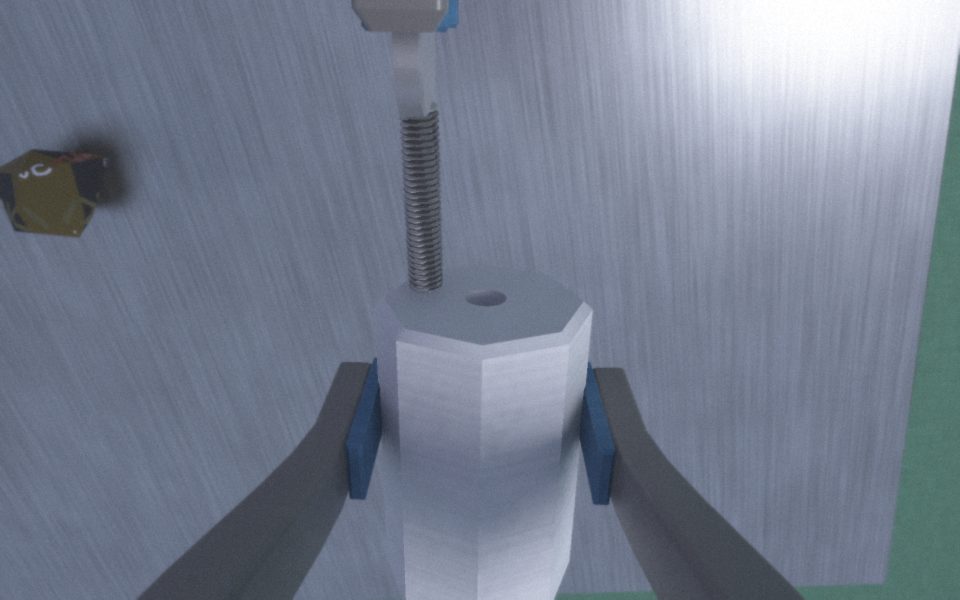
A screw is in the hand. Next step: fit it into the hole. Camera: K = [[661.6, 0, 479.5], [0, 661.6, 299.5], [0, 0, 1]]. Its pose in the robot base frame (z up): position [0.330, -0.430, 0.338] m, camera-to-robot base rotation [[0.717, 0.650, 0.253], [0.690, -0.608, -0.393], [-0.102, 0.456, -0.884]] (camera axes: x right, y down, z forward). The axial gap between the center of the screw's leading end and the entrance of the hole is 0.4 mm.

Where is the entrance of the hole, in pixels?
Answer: x=485, y=297
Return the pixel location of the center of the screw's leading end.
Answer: x=426, y=284
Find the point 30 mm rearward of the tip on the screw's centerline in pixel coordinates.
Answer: x=417, y=63
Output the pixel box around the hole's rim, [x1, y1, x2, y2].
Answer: [464, 289, 506, 306]
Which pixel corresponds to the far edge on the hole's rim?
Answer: x=484, y=289
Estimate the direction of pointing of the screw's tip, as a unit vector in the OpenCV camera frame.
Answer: [-0.01, 0.86, 0.52]
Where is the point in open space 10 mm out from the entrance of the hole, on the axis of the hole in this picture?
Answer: x=487, y=227
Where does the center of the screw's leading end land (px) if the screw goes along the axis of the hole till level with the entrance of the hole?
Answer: x=426, y=287
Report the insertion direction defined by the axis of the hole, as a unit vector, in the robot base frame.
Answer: [0.68, -0.73, 0.07]
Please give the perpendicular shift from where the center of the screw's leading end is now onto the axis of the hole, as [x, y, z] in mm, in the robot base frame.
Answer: [6.2, 6.1, 2.3]
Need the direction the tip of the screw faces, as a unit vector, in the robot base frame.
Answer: [0.68, -0.73, -0.07]
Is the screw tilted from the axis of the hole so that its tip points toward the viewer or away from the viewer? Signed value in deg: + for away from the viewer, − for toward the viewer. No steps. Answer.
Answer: 8
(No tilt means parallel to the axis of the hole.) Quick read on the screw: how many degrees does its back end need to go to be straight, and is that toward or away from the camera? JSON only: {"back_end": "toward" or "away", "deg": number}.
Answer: {"back_end": "away", "deg": 8}
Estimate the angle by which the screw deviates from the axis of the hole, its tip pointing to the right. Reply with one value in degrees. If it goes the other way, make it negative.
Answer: 1
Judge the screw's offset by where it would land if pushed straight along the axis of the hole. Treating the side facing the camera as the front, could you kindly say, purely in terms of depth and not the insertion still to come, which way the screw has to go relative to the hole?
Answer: Toward the front
